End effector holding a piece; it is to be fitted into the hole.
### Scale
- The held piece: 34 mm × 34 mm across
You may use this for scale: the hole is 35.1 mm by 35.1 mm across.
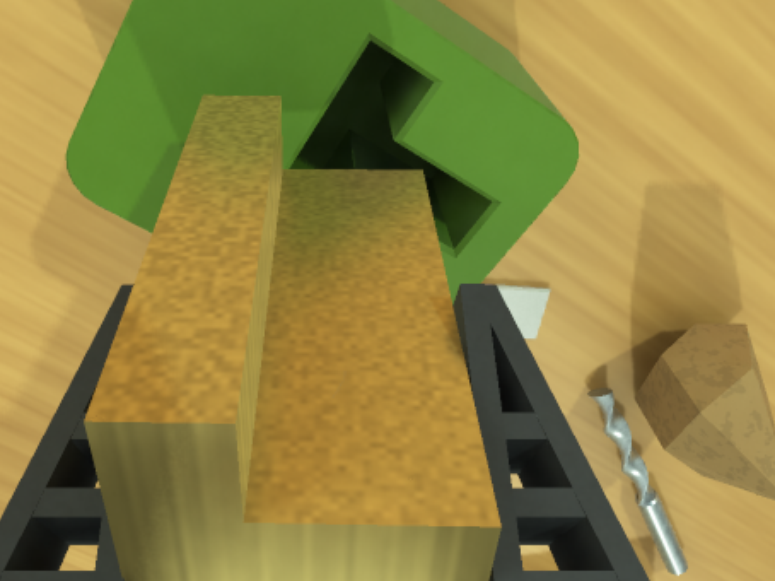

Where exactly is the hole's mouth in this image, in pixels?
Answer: x=396, y=182
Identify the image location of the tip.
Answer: x=315, y=198
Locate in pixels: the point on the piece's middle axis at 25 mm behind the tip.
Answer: x=312, y=283
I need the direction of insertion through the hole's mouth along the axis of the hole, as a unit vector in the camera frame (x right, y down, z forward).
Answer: [0.00, -0.58, 0.82]
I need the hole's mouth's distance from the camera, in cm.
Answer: 14.2 cm
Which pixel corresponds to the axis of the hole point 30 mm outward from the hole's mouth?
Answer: x=415, y=264
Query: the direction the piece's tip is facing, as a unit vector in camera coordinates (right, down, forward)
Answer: [0.02, -0.61, 0.79]
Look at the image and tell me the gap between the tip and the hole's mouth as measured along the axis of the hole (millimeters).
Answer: 13.4
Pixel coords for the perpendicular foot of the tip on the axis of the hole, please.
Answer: x=404, y=215
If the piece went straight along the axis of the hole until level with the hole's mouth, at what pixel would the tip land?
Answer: x=315, y=167
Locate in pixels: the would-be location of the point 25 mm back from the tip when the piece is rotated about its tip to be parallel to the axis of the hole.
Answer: x=316, y=276
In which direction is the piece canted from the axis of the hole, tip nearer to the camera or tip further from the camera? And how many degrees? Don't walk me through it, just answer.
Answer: 2.4° nearer
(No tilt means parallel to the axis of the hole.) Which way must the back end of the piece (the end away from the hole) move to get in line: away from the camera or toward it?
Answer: Toward it
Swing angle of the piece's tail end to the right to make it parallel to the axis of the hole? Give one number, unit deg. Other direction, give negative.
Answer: 1.6
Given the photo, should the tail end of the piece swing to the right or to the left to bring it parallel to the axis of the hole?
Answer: right
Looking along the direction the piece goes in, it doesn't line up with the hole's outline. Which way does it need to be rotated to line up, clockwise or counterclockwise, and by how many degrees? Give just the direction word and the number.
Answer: clockwise 31.6
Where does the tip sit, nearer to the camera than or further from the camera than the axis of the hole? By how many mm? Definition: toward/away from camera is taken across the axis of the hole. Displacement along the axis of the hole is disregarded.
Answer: 5.0 mm nearer
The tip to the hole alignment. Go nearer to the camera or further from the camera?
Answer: further
